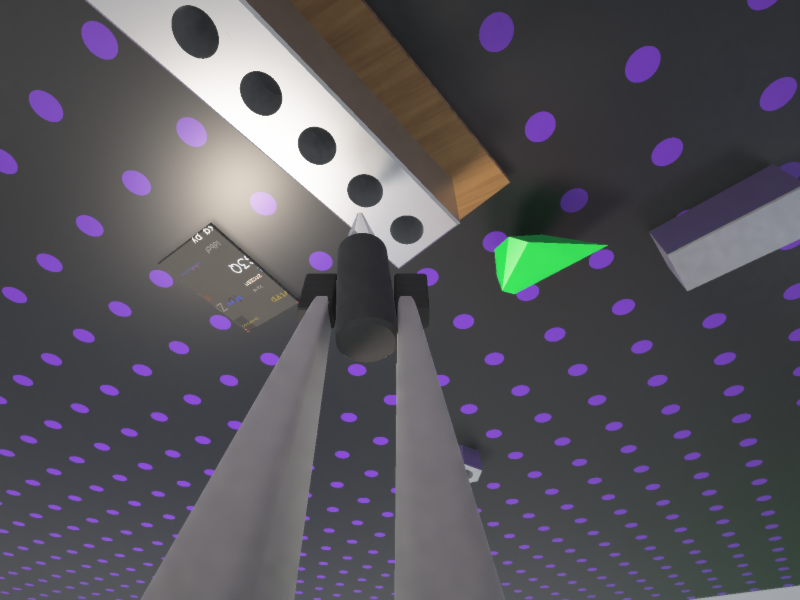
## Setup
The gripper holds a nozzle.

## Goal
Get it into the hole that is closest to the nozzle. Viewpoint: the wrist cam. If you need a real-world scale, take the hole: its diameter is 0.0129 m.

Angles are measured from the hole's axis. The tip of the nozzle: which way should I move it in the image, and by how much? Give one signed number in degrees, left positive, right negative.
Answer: -6.4°

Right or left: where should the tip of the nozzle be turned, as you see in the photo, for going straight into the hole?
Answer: right

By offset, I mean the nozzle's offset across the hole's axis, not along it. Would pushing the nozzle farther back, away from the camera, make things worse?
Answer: Yes

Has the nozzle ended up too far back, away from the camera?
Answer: Yes

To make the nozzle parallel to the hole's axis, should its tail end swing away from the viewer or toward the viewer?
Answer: Away

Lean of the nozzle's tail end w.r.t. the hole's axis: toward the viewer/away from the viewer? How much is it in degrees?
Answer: Toward, 2.7°
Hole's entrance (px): (365, 191)
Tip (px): (360, 215)
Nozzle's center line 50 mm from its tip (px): (366, 313)
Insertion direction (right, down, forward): [0.02, -0.66, 0.75]
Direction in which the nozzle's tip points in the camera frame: [-0.10, -0.64, 0.76]
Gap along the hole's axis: 12 mm
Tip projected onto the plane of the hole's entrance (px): (362, 198)
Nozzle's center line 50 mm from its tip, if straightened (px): (342, 317)
